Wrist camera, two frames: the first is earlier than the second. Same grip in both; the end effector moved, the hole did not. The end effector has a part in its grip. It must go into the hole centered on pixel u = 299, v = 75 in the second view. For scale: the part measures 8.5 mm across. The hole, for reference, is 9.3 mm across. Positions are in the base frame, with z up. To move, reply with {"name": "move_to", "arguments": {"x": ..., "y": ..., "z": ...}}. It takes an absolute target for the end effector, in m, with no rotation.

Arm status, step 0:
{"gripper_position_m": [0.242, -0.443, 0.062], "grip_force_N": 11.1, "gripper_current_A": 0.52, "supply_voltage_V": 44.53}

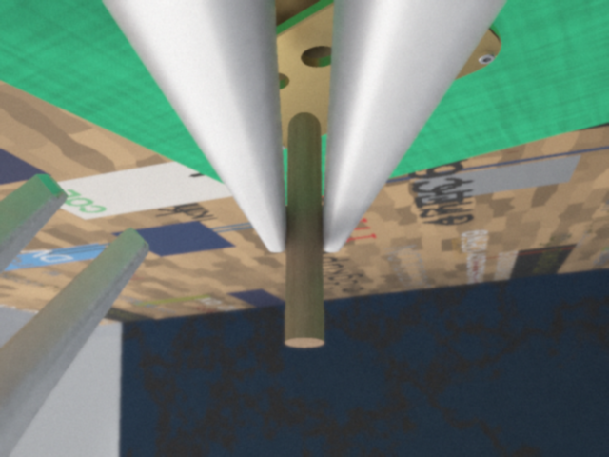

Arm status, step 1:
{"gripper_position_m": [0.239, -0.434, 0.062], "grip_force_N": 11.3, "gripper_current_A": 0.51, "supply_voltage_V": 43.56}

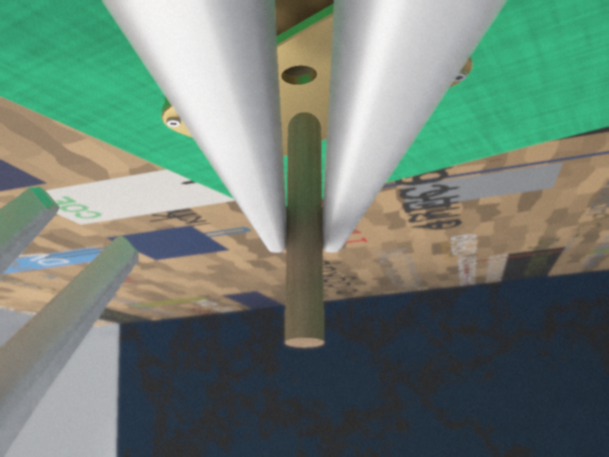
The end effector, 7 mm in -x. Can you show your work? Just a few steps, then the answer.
Now at [0.239, -0.434, 0.062]
Move by [-0.007, 0.000, 0.000]
x: 0.239 - 0.007 = 0.232
y: -0.434 + 0.000 = -0.434
z: 0.062 + 0.000 = 0.062
Answer: {"name": "move_to", "arguments": {"x": 0.232, "y": -0.434, "z": 0.062}}
